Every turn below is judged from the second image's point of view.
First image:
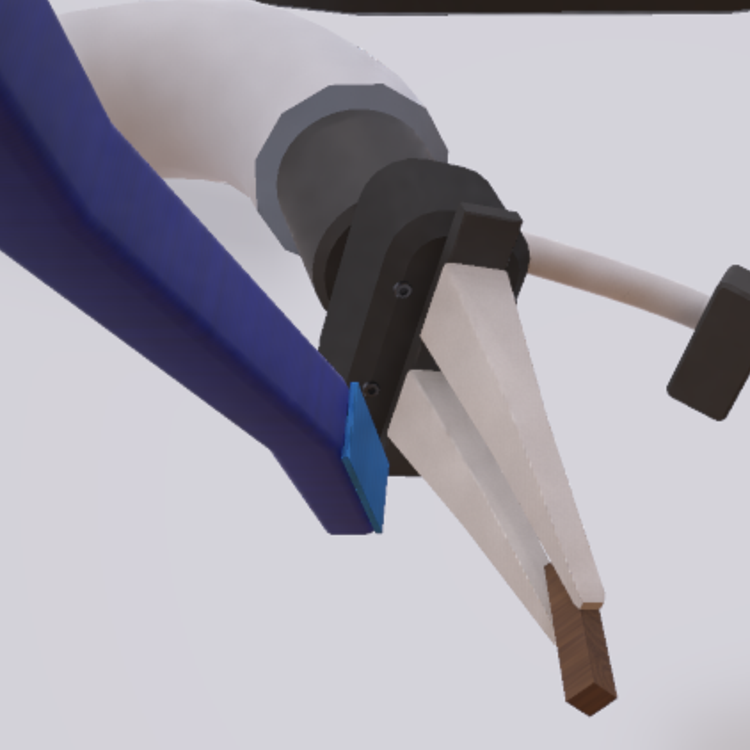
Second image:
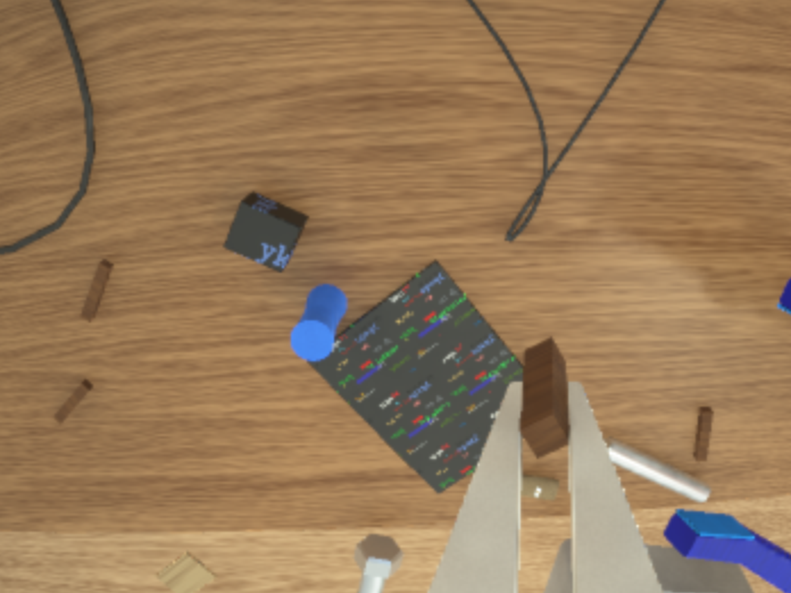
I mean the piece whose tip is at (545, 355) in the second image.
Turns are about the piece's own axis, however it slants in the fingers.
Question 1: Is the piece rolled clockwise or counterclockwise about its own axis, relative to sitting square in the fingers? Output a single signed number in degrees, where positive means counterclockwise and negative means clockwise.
28
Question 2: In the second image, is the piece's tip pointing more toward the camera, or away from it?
Away
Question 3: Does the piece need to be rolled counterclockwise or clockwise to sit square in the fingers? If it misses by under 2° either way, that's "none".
Clockwise
